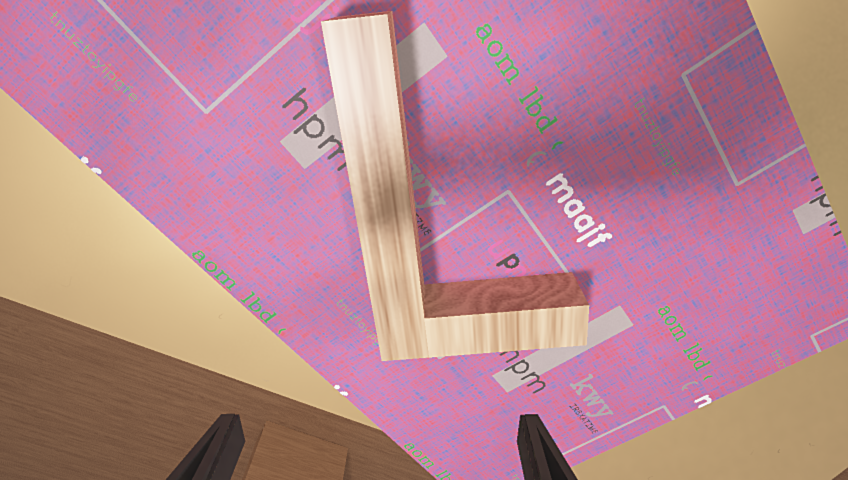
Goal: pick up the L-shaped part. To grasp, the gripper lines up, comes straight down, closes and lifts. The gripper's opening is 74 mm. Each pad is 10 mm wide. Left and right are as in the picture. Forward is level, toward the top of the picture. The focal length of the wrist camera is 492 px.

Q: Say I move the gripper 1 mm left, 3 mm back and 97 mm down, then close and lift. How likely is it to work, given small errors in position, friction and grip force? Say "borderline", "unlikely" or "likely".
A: unlikely

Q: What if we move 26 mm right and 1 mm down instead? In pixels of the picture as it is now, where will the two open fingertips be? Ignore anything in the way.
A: (341, 424) and (615, 424)

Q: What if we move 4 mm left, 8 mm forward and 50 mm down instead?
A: (272, 299) and (483, 299)

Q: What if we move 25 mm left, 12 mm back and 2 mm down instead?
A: (163, 451) and (424, 452)
